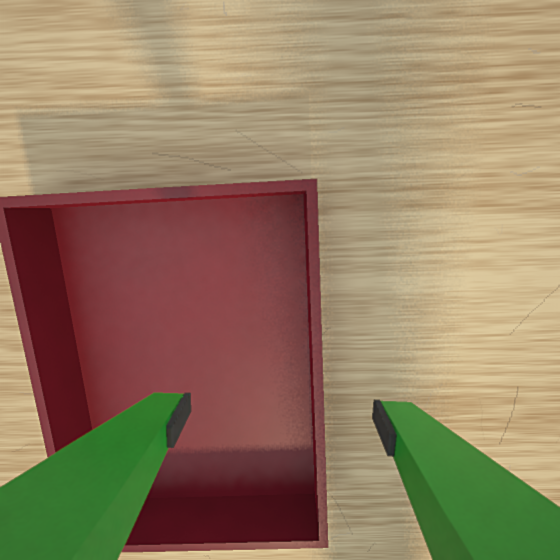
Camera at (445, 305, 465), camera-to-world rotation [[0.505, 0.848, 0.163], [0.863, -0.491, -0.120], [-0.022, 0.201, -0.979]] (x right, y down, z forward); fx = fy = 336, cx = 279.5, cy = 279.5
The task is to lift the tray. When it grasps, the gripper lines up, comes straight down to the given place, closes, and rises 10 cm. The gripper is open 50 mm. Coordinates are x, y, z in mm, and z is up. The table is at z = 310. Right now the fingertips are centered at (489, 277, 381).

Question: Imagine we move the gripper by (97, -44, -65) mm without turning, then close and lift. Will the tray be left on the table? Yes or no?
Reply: Yes

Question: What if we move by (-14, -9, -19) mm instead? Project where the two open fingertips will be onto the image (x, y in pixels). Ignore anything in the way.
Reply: (159, 348) and (312, 353)

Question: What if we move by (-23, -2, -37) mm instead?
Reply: (180, 301) and (314, 305)

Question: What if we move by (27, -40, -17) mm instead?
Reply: (152, 484) and (293, 490)

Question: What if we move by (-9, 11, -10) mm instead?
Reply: (215, 343) and (383, 349)

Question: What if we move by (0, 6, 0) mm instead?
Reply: (210, 391) and (393, 397)

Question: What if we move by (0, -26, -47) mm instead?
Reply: (171, 367) and (289, 371)

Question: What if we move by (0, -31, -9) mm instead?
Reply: (118, 429) and (277, 435)
